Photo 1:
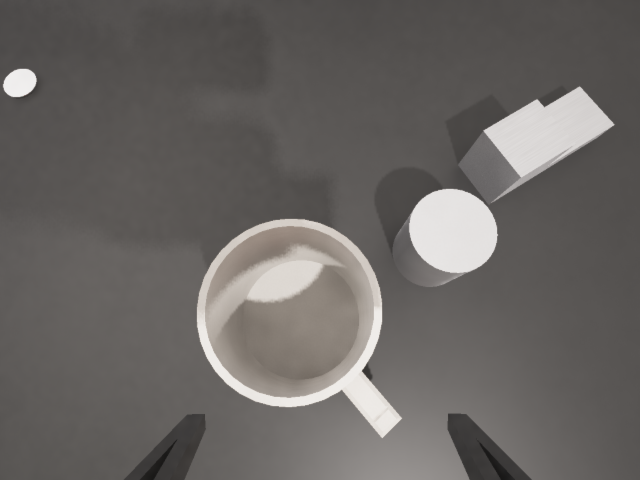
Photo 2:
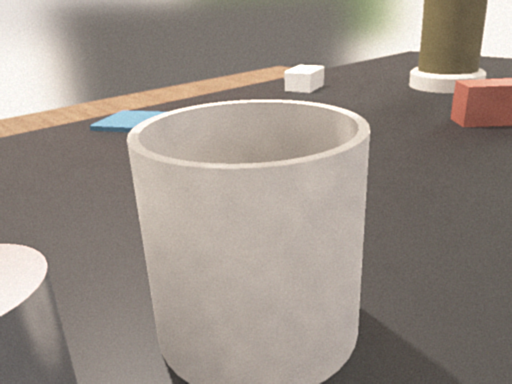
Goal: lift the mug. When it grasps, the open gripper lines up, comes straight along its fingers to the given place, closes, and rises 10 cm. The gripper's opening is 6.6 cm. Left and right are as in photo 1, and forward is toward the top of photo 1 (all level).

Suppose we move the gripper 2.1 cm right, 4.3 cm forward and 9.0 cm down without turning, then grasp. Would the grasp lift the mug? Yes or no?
Yes

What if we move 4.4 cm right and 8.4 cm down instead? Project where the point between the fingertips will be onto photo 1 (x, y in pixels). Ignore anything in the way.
[416, 386]

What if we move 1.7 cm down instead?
[325, 409]

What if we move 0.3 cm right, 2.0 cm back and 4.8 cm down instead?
[334, 454]

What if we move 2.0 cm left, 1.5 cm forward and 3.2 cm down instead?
[271, 359]
